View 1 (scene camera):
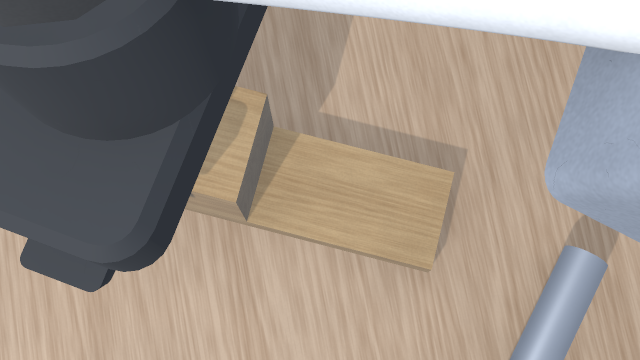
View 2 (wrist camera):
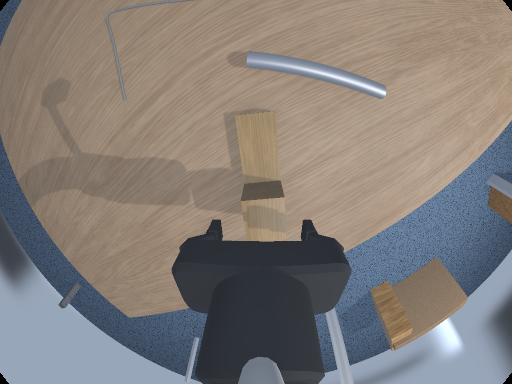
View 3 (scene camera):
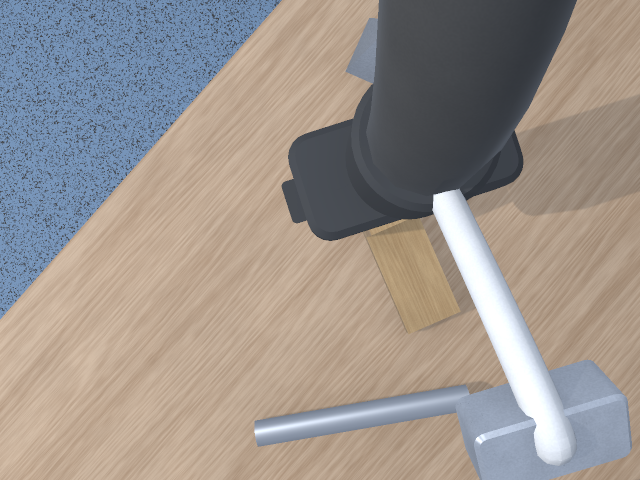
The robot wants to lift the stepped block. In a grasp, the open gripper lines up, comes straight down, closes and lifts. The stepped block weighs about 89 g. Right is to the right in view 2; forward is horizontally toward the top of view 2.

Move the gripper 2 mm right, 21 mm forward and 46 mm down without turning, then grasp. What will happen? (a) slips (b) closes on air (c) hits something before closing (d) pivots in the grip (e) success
e

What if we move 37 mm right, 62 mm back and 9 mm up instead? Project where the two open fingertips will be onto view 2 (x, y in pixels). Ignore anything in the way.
(258, 278) and (326, 275)

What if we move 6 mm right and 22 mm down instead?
(231, 216) and (303, 217)

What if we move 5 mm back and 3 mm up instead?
(221, 233) and (301, 234)

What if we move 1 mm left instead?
(221, 228) and (301, 228)

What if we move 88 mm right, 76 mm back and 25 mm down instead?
(298, 265) and (352, 261)

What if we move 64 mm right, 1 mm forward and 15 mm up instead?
(289, 238) and (365, 234)

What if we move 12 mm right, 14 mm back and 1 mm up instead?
(234, 240) and (311, 240)

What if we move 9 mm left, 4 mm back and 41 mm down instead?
(220, 211) and (287, 211)
